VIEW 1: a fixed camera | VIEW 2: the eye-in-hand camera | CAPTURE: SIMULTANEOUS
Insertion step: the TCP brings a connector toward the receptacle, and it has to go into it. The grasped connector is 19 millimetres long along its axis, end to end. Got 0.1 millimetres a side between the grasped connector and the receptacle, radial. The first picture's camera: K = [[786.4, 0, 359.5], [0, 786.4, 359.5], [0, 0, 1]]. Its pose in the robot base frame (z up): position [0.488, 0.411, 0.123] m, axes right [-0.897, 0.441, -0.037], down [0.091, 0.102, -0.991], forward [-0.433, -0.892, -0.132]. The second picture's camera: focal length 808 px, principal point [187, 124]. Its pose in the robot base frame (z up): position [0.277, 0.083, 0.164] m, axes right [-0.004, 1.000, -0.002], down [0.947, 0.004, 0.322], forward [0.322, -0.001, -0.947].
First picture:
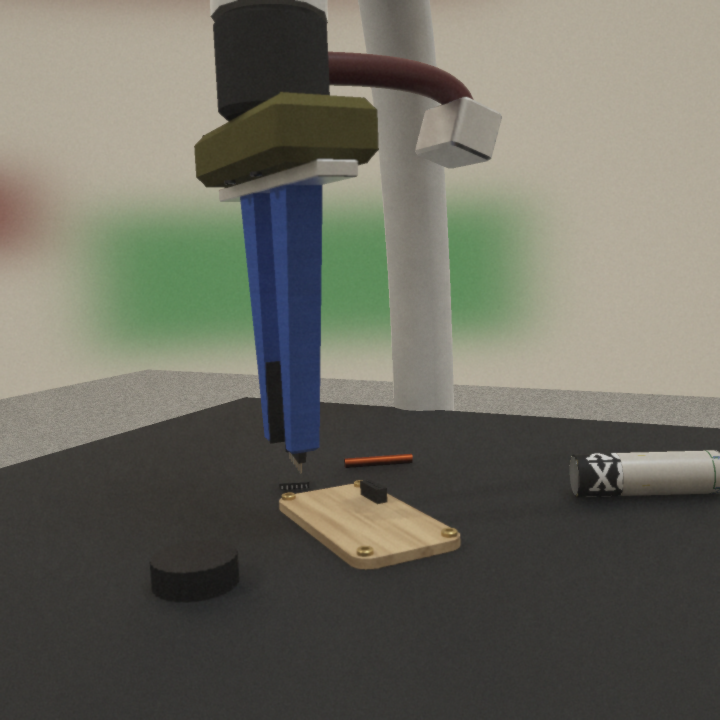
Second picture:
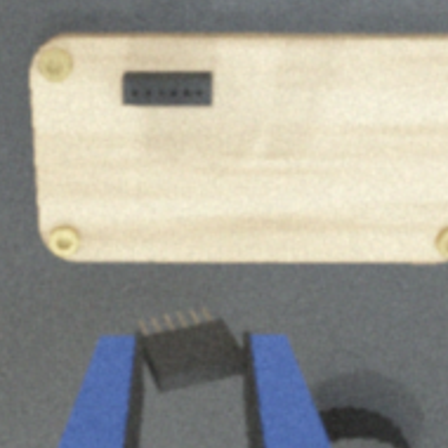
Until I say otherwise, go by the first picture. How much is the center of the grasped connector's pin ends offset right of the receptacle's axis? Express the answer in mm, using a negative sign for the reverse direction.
-36
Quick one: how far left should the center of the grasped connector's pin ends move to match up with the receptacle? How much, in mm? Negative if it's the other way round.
-36
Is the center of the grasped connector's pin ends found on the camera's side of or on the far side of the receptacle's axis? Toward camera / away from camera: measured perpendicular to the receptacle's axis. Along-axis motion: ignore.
Camera's side
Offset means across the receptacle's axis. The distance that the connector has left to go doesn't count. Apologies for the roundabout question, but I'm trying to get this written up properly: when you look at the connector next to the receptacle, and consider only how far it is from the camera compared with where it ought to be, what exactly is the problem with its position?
It's too close to the camera
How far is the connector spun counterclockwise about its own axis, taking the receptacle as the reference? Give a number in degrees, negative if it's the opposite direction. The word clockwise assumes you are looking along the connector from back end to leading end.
1
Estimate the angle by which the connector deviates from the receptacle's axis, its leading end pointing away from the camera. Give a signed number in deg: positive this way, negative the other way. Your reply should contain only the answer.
19
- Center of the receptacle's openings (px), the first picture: [373, 484]
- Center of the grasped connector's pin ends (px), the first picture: [295, 465]
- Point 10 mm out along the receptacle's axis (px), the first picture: [372, 464]
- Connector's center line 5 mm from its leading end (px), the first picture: [295, 456]
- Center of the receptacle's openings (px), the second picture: [167, 93]
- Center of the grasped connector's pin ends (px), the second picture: [171, 315]
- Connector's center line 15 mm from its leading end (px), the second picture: [197, 363]
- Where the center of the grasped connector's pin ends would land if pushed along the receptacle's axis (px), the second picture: [173, 274]
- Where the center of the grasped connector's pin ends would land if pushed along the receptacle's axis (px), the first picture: [296, 498]
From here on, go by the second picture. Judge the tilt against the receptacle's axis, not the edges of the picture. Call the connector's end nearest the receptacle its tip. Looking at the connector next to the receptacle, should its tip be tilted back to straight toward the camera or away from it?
Its tip should be tilted back away from the camera.
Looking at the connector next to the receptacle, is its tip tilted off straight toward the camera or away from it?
Its tip is tilted off toward the camera.
